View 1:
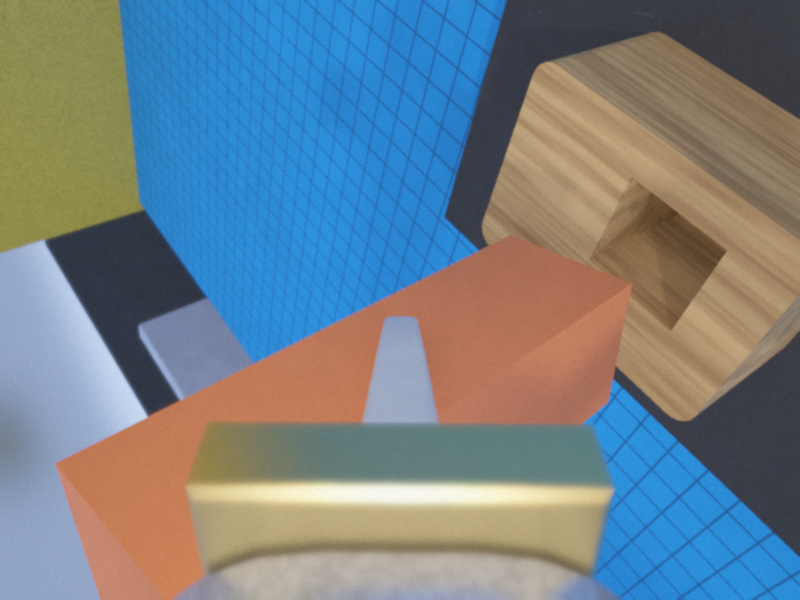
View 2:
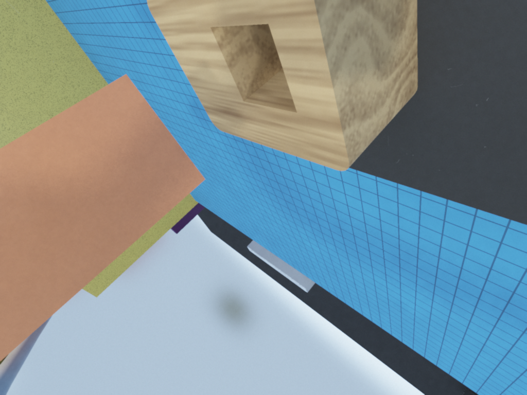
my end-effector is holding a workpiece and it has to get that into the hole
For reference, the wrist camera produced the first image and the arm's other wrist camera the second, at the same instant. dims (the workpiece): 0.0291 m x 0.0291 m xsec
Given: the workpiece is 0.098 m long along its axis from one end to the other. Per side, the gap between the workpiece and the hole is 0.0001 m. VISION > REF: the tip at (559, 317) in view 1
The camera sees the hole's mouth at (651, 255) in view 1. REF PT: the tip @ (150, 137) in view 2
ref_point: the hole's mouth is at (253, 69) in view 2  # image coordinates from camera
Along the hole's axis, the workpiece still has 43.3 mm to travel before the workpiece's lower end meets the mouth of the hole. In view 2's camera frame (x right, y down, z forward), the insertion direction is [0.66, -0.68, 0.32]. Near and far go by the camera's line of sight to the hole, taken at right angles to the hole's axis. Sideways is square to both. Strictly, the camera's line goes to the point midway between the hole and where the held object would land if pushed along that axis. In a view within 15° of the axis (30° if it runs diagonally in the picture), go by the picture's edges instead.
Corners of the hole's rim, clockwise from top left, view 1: (631, 176), (727, 250), (670, 331), (589, 260)
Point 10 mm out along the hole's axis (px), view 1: (627, 269)
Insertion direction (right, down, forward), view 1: [0.78, -0.36, 0.51]
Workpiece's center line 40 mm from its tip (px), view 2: (6, 242)
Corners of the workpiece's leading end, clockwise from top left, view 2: (126, 73), (205, 179), (166, 179), (103, 101)
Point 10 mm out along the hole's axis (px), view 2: (233, 86)
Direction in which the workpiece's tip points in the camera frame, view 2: [0.63, -0.65, 0.42]
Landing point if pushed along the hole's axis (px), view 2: (257, 53)
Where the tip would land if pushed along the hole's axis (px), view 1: (677, 251)
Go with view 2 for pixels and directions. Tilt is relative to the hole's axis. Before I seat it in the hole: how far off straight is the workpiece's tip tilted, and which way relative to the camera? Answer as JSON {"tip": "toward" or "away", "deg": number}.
{"tip": "away", "deg": 6}
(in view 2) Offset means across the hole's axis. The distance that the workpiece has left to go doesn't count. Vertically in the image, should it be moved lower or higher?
Lower
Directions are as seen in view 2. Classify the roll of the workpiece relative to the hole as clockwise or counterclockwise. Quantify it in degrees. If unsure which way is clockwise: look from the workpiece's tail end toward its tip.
Counterclockwise, 18°
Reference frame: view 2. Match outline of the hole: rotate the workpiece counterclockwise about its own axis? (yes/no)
No
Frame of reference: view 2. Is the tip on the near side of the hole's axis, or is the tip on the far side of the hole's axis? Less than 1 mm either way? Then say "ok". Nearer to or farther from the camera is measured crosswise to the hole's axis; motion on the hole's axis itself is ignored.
Near side
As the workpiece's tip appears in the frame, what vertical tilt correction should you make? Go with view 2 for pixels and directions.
Tip tilted up
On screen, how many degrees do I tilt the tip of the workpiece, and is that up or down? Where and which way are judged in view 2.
2°, up
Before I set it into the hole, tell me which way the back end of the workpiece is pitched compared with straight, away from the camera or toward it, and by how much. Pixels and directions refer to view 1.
Toward the camera by 6°
